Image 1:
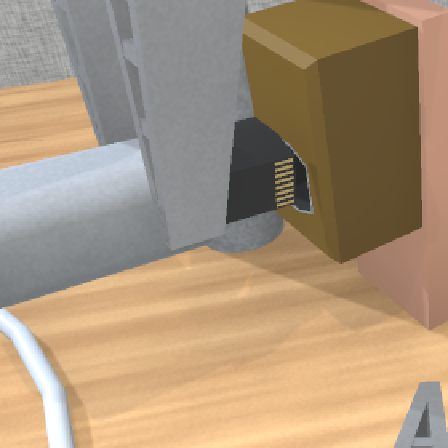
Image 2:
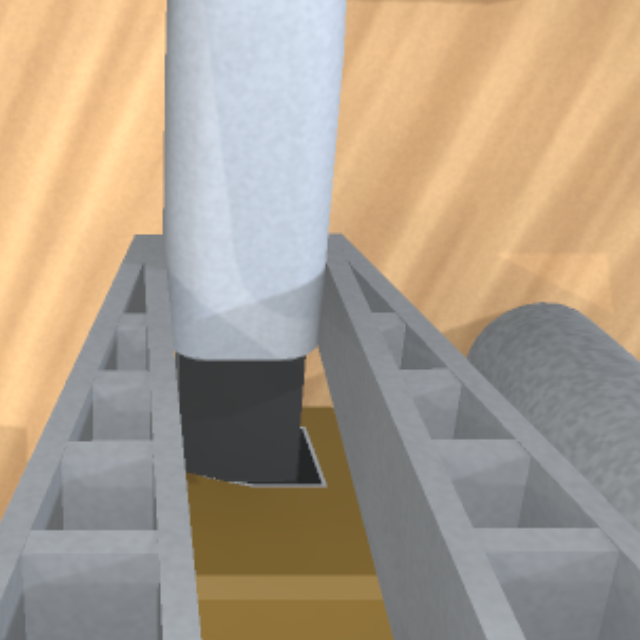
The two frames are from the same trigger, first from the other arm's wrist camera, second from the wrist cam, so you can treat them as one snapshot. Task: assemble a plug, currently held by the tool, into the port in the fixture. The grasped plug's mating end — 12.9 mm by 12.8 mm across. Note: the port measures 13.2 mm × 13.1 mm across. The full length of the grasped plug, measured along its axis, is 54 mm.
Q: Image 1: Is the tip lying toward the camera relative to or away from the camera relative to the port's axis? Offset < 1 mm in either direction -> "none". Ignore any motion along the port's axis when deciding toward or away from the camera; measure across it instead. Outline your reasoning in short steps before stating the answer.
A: Image 1: tip at (276, 164), port at (290, 175)
Image 2: tip at (231, 446), port at (257, 455)
Let g be the gap along the axis, d the offset away from image 1's camera, and s the offset downward in image 1
s ≈ -2.7 mm
In image 1 it looks 1.6 mm out along the axis: 0.92 g + 0.38 d = 1.6
In image 2 it looks -3.0 mm across the axis (right is positive): 0.75 d - 0.66 s = -3.0
Solving: g = 4.4 mm, d = -6.4 mm
So: toward

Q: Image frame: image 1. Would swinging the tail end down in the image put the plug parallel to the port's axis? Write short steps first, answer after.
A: Tip at (276, 164)
30 mm back along its center line: (112, 208)
If it were straight, that would be at (115, 225)
The difference has a component of 16.6 px up in the image
At about 6.57 px/mm, that's 16.6 / 6.57 = 2.5 mm
Its tail end leans asin(2.5 / 30) = 5° that way, so its tip points down in the image
So: yes

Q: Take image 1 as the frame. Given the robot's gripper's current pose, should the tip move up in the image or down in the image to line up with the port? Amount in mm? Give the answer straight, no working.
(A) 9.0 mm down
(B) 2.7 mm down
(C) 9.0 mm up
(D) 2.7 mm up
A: B

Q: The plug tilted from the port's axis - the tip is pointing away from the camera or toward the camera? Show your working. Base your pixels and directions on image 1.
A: If it were straight, the plug would be seen about 68° from end-on
It's seen about 63° from end-on
Its tail end leans 68 - 63 = 5° toward the camera, so its tip points away from the camera
So: away
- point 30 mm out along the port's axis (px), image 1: (140, 234)
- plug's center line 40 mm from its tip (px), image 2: (247, 118)
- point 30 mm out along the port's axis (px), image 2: (274, 220)
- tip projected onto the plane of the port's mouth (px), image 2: (229, 480)
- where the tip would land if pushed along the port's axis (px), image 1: (297, 156)

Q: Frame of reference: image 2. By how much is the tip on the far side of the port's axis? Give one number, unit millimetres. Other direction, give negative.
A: -6.2

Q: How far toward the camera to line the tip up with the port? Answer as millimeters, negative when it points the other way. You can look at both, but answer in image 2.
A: -6.2
